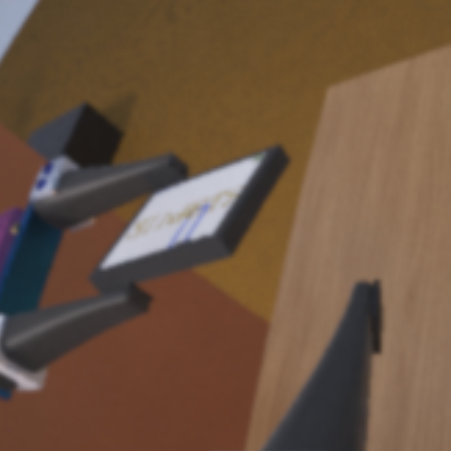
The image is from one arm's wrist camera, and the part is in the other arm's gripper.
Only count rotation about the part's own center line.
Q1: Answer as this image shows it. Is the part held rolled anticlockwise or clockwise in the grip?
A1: Clockwise

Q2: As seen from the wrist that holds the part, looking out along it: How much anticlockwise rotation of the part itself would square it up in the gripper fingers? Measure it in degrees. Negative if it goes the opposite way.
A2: -18

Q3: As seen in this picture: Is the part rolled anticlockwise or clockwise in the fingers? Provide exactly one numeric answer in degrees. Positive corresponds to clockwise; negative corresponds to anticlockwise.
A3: 18

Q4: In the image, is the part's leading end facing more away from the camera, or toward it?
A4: Toward

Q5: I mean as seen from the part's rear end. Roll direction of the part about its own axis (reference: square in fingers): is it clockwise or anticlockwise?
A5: Anticlockwise
